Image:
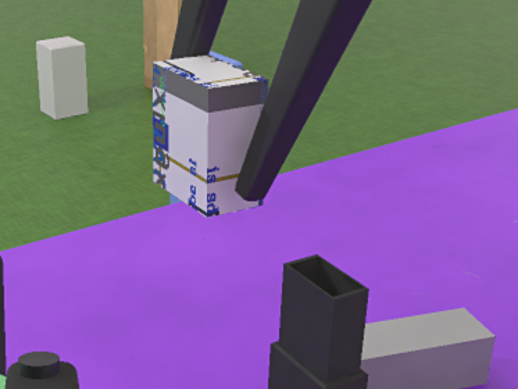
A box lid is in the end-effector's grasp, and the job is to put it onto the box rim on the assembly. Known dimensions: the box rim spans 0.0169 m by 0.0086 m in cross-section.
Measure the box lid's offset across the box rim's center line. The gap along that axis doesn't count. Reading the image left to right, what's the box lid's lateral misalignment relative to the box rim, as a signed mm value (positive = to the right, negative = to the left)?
-24.3 mm

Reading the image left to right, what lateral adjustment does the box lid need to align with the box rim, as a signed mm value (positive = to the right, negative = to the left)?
+24.3 mm

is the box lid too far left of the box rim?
yes

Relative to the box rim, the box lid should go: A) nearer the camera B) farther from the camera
A

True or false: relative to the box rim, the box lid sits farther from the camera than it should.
True

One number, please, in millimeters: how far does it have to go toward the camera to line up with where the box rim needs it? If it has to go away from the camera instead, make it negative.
+0.9 mm

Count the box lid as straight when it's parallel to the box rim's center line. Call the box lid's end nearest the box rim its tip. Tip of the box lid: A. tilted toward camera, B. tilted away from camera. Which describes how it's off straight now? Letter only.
A

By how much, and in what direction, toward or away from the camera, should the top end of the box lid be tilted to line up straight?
2° toward the camera

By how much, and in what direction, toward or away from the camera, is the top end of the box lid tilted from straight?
2° away from the camera
